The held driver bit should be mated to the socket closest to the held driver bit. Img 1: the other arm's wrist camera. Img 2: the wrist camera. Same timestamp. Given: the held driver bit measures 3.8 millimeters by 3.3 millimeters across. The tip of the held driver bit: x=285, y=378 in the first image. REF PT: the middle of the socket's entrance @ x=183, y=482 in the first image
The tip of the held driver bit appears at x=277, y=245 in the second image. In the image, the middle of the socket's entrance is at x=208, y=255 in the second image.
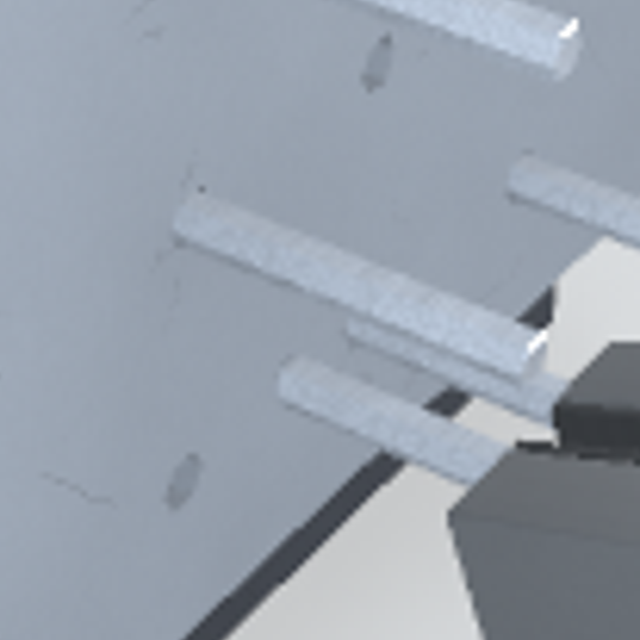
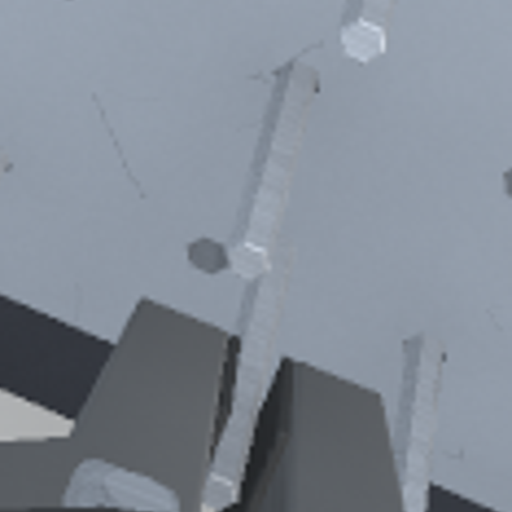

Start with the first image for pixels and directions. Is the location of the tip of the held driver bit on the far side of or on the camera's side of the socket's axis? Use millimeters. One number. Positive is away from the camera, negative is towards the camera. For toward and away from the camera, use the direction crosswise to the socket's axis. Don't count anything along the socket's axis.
-2.5
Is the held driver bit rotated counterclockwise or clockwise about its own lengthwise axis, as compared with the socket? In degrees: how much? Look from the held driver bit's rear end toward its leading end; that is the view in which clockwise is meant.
Unclear from this view: somewhere between 13° clockwise and 17° counterclockwise. I'd look again from closer, or from another side.
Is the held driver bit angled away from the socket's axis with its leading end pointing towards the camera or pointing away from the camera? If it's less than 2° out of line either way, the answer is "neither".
neither
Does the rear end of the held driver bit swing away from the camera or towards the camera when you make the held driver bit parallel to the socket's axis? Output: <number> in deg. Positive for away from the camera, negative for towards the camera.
0
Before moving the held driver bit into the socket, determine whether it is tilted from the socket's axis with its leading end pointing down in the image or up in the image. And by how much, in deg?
0°
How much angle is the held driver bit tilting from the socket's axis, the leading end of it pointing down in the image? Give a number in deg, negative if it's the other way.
0
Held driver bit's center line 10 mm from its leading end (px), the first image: x=409, y=432
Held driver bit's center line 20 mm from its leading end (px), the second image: x=239, y=397
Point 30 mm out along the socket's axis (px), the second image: x=137, y=487
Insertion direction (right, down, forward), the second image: [0.15, -0.43, 0.89]
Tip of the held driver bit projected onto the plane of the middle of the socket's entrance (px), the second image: x=285, y=212
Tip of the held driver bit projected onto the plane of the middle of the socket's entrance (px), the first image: x=225, y=352
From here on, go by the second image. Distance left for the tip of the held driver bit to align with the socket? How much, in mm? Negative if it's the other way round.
6.1
